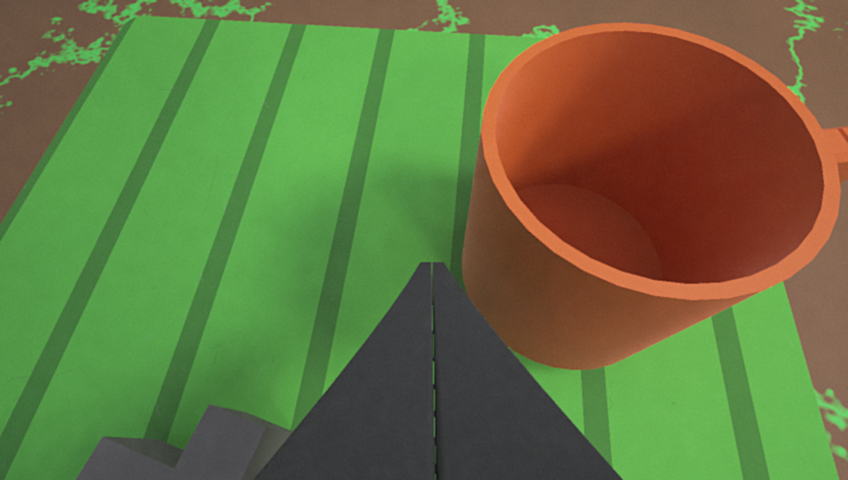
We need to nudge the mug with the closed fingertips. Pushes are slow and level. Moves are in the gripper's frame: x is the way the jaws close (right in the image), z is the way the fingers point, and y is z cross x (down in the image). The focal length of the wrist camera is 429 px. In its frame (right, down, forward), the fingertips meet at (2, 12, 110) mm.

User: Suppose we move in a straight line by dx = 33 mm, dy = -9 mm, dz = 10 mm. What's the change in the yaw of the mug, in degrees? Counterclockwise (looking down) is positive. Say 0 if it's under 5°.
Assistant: 0

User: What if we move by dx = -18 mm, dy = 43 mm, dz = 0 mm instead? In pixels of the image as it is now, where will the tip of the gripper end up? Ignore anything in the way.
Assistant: (372, 414)

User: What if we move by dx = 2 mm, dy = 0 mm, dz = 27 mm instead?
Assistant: (438, 244)

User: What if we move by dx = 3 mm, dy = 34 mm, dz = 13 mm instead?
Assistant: (441, 360)

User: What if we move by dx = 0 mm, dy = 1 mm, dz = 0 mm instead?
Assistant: (432, 287)

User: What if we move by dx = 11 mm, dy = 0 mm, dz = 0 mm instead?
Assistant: (475, 285)

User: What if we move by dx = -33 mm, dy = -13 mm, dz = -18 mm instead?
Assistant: (271, 276)

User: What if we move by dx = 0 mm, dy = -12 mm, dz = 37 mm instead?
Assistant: (430, 199)
